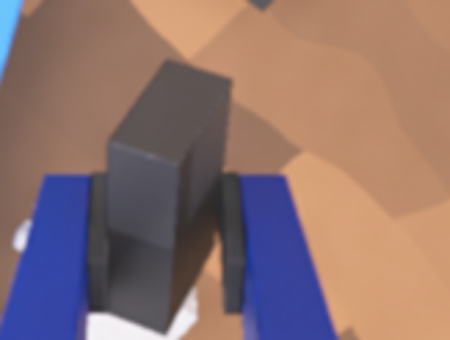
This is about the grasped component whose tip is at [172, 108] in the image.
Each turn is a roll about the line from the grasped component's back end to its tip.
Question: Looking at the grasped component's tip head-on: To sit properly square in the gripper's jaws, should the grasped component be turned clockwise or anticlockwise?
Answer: anticlockwise

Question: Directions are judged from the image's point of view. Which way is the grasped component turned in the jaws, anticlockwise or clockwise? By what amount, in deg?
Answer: clockwise, 24 deg

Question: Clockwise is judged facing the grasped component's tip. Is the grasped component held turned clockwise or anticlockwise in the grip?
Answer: clockwise

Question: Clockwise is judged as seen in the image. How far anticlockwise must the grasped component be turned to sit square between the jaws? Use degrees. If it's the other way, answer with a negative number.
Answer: +24
